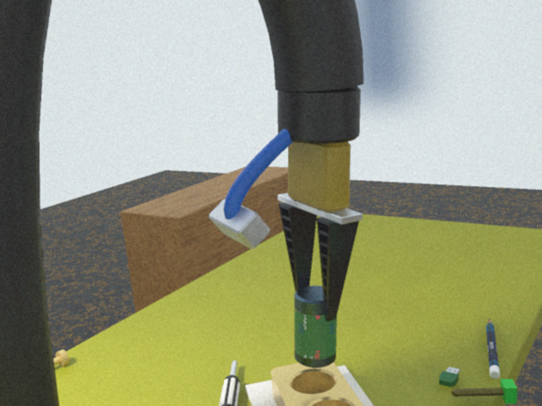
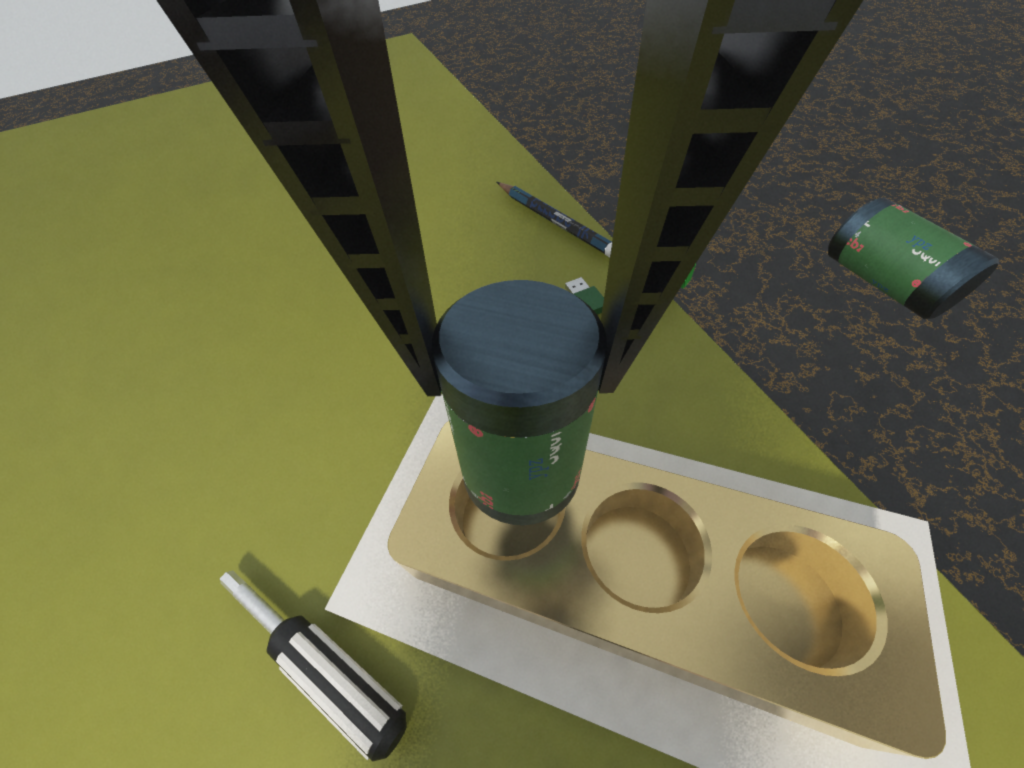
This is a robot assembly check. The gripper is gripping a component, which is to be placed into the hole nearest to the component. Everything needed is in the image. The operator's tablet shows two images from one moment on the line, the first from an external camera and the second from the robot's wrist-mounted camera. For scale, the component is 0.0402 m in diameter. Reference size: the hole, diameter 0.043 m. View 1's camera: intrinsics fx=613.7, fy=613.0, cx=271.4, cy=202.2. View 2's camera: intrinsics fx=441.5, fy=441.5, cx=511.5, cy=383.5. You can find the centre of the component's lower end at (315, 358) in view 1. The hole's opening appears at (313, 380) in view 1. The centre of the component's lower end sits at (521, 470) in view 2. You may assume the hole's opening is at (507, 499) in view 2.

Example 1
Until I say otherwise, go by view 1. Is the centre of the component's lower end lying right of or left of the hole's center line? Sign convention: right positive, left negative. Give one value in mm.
3.7
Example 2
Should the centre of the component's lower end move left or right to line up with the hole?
Left
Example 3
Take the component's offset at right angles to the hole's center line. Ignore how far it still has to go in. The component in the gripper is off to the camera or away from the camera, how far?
To the camera, 6.2 mm.
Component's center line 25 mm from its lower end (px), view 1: (315, 334)
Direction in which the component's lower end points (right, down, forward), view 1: [0.01, 0.97, 0.25]
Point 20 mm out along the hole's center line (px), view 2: (502, 479)
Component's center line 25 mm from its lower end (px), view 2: (520, 432)
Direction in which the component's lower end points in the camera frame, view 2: [0.03, 0.62, 0.78]
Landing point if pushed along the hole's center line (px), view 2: (525, 499)
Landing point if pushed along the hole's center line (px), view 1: (317, 384)
